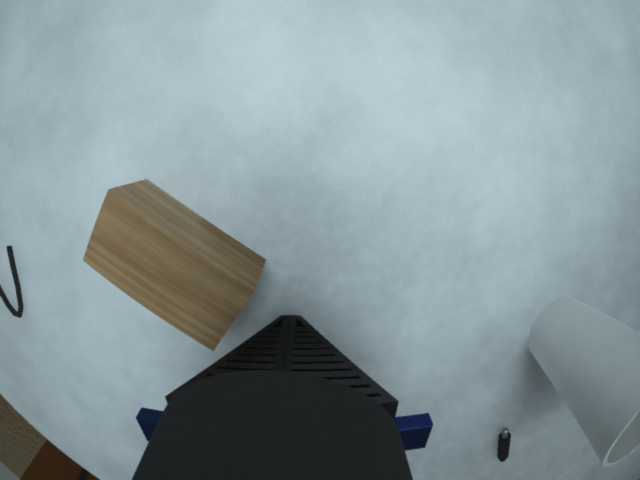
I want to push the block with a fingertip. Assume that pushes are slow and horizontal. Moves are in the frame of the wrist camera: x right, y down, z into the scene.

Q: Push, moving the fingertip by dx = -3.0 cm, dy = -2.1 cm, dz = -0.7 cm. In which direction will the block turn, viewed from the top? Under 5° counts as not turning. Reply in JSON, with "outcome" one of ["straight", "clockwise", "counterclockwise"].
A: {"outcome": "straight"}

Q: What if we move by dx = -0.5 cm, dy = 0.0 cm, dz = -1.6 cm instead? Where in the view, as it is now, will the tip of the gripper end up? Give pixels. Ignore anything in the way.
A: [277, 330]
